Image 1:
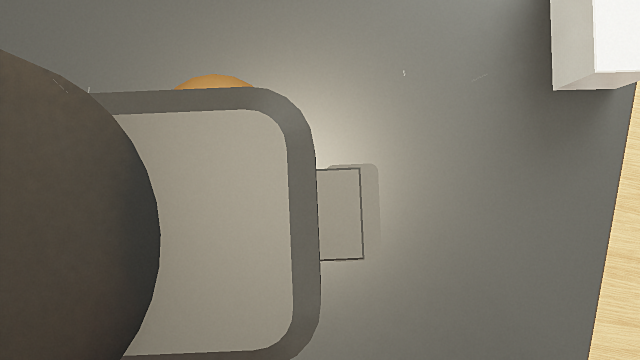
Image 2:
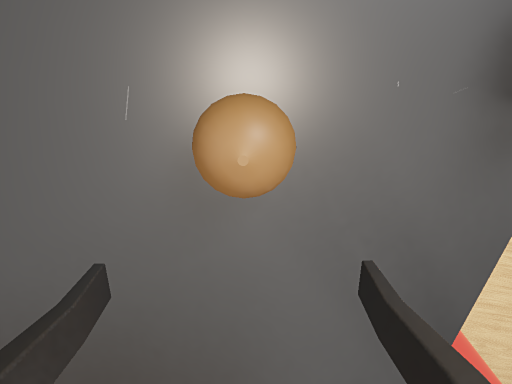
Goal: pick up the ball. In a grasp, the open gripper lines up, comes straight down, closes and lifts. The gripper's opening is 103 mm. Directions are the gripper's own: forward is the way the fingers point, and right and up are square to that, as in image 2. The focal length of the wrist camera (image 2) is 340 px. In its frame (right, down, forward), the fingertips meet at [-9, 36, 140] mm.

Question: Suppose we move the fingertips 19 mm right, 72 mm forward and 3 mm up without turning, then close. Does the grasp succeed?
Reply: No.

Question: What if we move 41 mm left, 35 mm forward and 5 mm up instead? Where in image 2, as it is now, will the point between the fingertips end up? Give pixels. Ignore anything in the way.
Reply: [155, 230]

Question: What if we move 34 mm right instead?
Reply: [318, 278]

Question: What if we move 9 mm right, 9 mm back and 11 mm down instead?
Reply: [258, 316]

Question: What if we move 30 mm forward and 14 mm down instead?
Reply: [237, 268]

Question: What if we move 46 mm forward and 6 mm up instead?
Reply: [238, 219]

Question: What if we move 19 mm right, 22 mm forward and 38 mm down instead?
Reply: [275, 315]

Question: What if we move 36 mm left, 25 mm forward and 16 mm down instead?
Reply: [165, 277]
